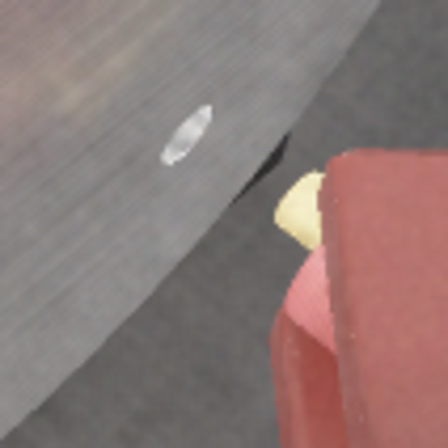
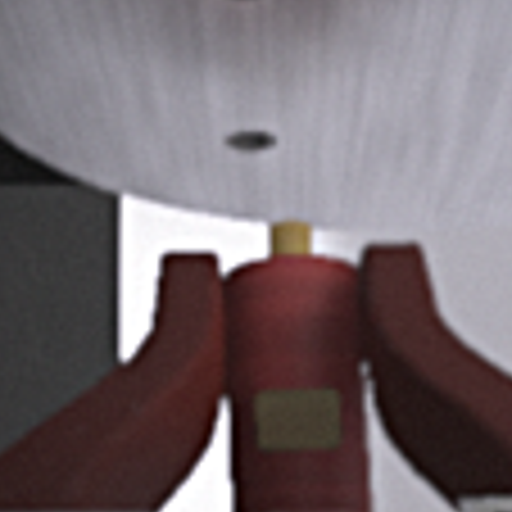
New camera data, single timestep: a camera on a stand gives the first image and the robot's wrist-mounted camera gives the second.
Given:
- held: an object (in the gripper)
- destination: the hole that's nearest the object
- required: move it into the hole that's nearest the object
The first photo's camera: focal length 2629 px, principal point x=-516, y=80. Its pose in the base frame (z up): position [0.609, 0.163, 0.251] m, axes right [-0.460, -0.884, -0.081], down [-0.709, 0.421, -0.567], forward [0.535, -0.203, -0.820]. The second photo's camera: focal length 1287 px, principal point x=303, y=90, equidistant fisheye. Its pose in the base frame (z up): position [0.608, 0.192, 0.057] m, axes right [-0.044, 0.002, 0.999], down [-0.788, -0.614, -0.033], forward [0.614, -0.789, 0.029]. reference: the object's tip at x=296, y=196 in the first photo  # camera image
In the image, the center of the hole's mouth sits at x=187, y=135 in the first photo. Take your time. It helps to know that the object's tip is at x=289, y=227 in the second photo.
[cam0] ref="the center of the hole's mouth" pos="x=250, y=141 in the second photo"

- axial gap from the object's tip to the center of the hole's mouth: 11.7 mm
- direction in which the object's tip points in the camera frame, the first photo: [-0.63, -0.61, 0.48]
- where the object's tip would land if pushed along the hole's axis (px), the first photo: x=190, y=111
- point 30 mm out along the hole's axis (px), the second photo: x=258, y=380
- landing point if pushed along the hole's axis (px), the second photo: x=285, y=138
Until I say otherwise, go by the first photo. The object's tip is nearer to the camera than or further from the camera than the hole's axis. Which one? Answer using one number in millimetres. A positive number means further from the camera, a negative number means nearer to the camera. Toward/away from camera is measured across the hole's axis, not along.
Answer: -4.0
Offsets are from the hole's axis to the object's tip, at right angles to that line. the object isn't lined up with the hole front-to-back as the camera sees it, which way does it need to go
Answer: back, away from the camera
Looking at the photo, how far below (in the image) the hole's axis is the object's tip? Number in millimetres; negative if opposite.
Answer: -1.7
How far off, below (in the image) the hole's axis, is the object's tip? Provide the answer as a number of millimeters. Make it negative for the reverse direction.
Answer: -1.7
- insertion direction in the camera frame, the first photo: [-0.63, -0.61, 0.48]
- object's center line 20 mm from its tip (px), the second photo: x=296, y=391
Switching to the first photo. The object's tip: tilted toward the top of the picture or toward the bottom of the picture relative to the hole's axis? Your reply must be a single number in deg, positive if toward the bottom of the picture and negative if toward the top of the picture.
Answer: 0
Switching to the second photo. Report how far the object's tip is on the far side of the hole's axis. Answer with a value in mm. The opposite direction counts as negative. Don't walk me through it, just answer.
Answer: -0.5
